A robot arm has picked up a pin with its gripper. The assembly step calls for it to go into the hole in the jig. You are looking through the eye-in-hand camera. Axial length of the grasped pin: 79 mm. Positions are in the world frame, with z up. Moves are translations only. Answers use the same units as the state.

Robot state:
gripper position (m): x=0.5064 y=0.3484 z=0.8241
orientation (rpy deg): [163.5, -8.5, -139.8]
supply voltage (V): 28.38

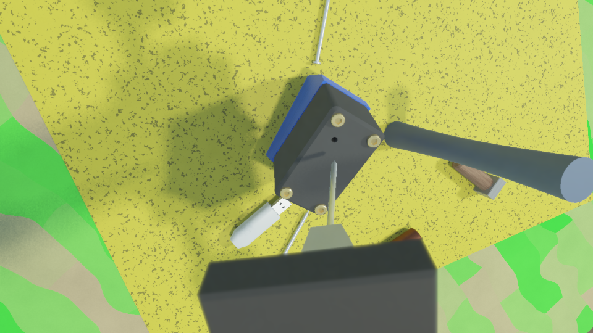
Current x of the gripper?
0.5064
